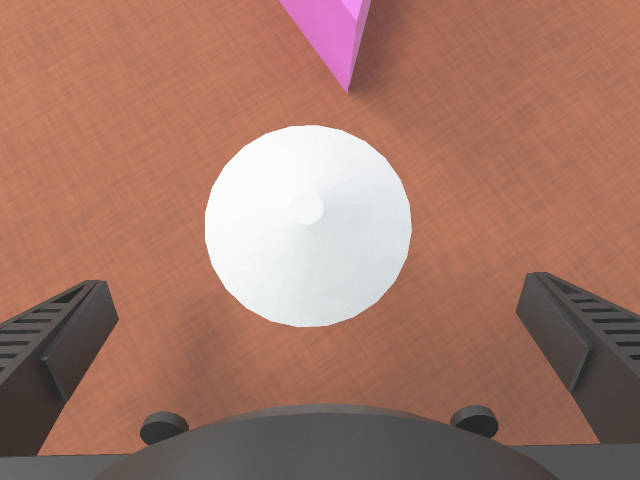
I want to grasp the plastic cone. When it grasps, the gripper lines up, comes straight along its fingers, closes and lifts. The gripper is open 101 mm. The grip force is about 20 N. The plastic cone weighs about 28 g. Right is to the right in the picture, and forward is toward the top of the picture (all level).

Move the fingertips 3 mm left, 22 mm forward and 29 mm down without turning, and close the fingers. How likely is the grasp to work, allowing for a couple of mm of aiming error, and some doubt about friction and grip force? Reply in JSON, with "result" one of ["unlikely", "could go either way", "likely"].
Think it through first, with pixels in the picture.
Open fingertips: [153, 235] and [461, 230]
Their height above the table: 11 mm
Way in: clear.
The fingers overlap it by 7 mm from their tips.
They meet a corner or a slope.
That's too steep for friction to hold.
Answer: {"result": "unlikely"}

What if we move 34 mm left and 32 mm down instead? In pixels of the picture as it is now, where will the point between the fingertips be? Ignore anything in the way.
[212, 300]

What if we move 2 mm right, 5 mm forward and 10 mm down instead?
[325, 279]

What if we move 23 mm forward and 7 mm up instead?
[317, 198]

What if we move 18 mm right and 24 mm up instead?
[413, 289]

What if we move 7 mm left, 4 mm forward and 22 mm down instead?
[293, 286]

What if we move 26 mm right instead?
[424, 296]

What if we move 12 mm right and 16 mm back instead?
[367, 364]
